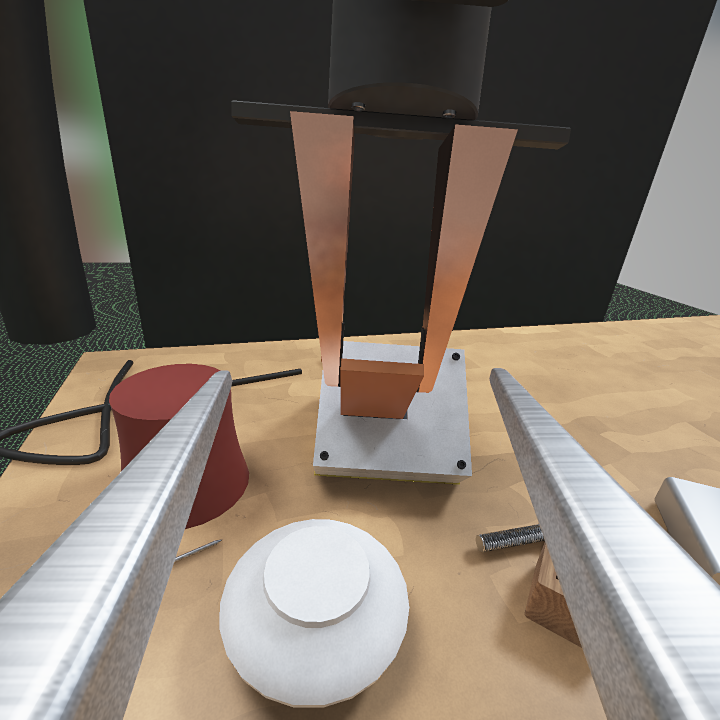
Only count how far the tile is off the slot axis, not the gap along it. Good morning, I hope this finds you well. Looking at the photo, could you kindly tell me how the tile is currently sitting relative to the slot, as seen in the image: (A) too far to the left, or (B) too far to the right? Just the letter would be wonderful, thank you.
A
